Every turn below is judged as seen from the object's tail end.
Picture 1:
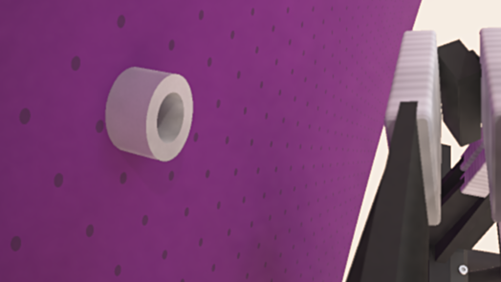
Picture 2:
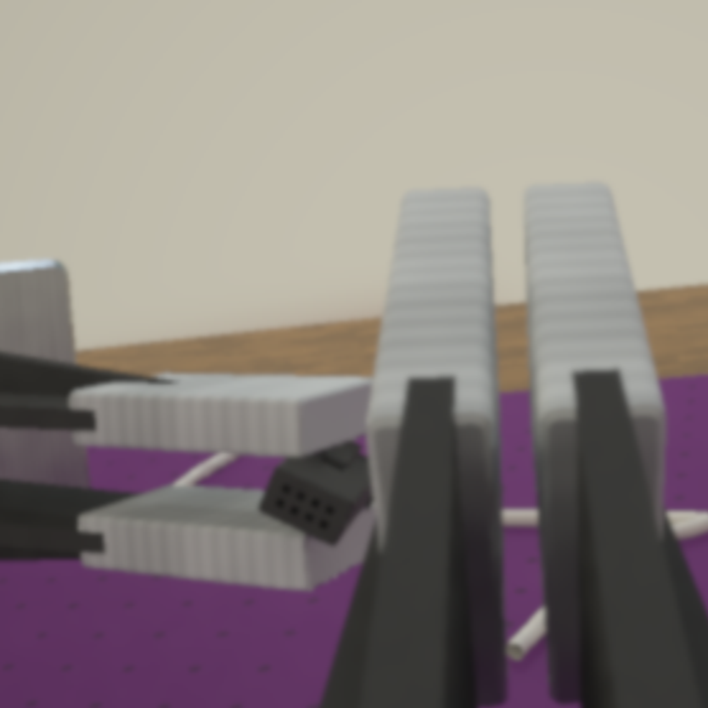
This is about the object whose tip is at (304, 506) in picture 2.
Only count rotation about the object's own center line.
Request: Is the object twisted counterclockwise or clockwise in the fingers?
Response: Counterclockwise
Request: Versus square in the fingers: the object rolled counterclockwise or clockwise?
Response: Counterclockwise
